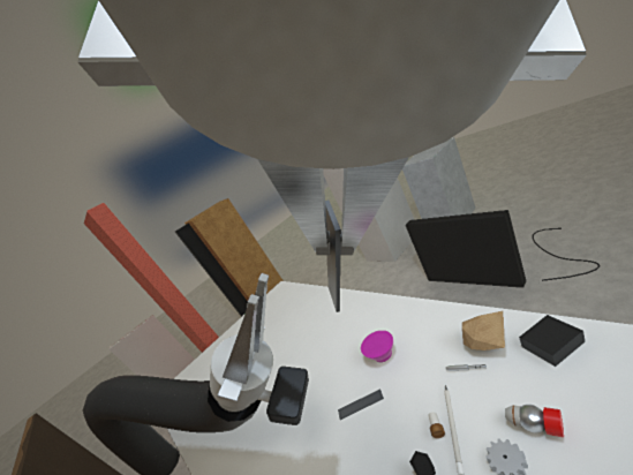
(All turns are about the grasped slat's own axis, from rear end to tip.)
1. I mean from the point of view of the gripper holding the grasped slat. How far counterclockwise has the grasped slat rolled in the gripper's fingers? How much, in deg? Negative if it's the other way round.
+16
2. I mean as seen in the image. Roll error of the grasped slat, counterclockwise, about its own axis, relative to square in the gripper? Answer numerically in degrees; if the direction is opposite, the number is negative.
+16
